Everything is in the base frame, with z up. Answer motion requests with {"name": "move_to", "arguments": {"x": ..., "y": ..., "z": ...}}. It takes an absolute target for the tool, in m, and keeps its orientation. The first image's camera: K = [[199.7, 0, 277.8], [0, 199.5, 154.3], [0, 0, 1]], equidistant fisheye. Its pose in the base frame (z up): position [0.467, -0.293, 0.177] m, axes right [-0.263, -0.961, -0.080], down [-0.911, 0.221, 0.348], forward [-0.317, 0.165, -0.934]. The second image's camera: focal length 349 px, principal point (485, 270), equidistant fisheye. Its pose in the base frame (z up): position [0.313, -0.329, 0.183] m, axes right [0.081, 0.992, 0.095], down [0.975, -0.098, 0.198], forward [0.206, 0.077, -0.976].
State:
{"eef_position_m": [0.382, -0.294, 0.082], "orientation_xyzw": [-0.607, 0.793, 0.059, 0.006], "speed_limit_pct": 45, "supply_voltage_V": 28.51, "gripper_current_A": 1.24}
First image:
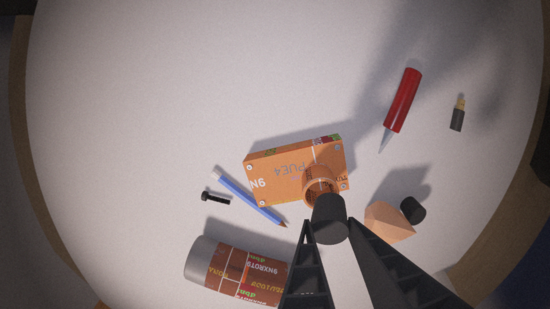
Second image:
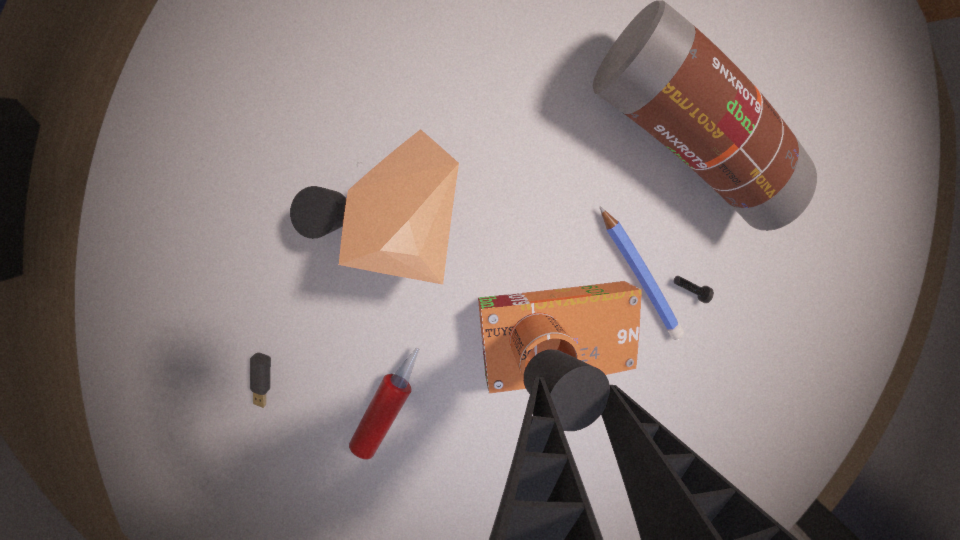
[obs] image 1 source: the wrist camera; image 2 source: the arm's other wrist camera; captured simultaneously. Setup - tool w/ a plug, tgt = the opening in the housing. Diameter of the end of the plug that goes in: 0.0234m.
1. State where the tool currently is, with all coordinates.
[0.382, -0.294, 0.082]
